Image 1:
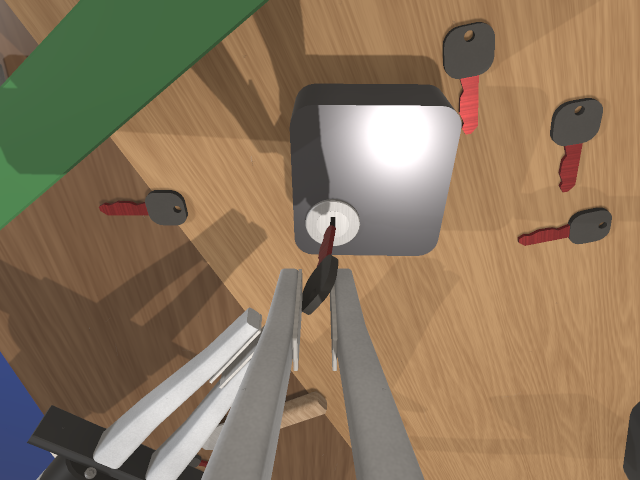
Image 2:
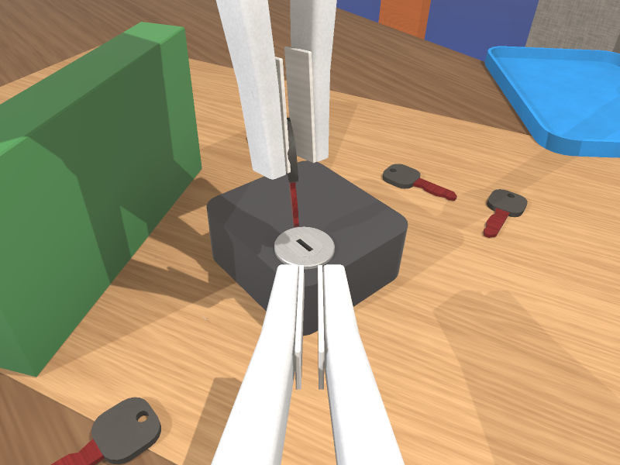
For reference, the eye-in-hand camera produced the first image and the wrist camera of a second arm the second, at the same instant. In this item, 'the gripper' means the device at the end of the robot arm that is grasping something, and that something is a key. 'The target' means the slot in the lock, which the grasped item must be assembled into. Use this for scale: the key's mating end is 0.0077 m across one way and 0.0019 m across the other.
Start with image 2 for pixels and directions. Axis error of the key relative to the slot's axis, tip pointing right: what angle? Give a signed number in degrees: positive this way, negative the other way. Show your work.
Tip at (296, 224)
30 mm back along its center line: (290, 159)
If it were straight, that would be at (297, 155)
The difference has a component of 7.0 px left
At about 2.96 px/mm, that's 7.0 / 2.96 = 2.4 mm
Its back end leans asin(2.4 / 30) = 5° that way, so its tip points right
Final answer: 5
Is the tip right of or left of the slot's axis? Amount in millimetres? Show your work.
Tip at (296, 224), slot at (304, 245)
Gap along the axis ≈ 8.4 mm
Pushed straight in, it lands at (295, 241)
Its miss has a component of 8.9 px left
Scale that way ≈ 2.59 px/mm
Offset = 8.9 / 2.59 = 3.4 mm
Final answer: Left, 3.4 mm
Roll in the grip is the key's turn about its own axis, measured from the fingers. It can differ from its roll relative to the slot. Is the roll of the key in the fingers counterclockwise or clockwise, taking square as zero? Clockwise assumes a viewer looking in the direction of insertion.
Clockwise
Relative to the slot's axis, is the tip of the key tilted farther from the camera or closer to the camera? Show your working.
If it were straight, the key would be seen about 51° from end-on
It's seen about 48° from end-on
Its back end leans 51 - 48 = 3° closer to the camera, so its tip points farther from the camera
Final answer: Farther
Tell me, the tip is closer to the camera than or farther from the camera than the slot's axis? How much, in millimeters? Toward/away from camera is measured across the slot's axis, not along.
Farther, 1.9 mm
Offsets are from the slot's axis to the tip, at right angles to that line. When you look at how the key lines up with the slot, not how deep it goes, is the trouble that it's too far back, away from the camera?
Yes
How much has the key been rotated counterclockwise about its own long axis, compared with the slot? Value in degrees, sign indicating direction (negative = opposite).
-32
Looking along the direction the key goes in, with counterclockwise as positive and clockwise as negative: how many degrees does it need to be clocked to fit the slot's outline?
32°
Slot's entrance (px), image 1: (332, 224)
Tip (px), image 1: (329, 228)
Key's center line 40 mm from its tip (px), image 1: (316, 297)
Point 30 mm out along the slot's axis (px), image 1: (332, 270)
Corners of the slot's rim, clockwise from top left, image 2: (295, 241), (300, 238), (313, 249), (309, 251)
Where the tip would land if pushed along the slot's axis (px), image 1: (329, 217)
